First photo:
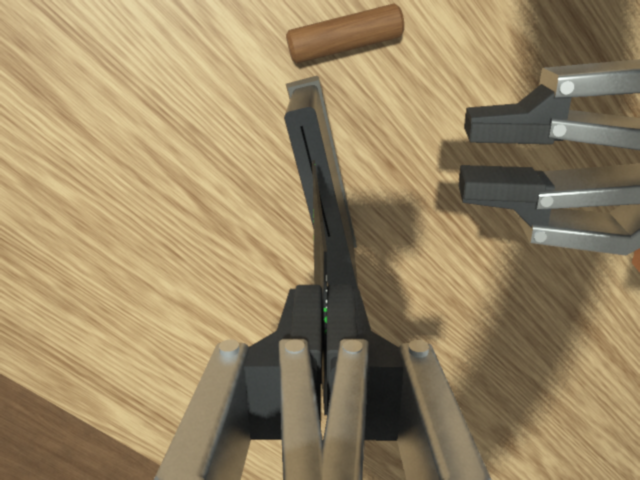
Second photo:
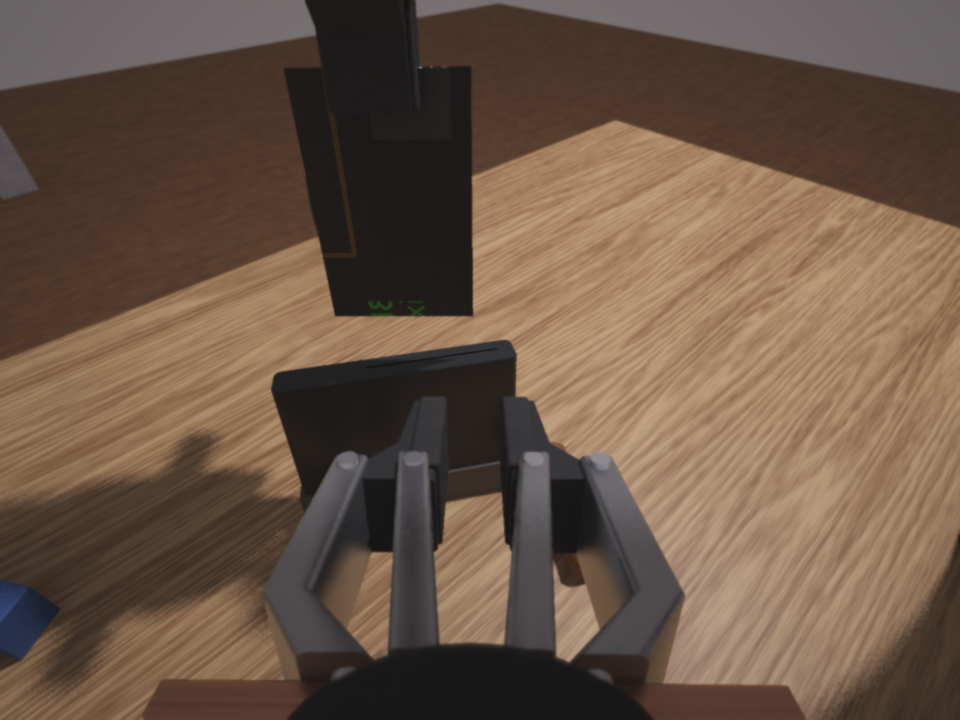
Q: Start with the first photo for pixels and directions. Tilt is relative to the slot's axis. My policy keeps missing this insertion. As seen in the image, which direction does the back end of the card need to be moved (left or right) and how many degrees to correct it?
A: Left, 3 degrees
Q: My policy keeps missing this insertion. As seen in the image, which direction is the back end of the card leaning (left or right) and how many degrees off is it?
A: Right, 3 degrees
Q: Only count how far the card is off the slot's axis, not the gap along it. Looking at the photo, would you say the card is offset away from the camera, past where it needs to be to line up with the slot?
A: Yes
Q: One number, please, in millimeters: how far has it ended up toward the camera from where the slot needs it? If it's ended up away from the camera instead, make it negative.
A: -9.9 mm
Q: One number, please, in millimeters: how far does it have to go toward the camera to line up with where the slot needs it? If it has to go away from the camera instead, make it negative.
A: +9.9 mm
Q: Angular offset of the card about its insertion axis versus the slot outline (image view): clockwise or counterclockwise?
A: clockwise
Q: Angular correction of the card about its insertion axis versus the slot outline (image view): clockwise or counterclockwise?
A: counterclockwise
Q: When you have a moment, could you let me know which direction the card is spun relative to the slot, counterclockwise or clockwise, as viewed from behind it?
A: Clockwise
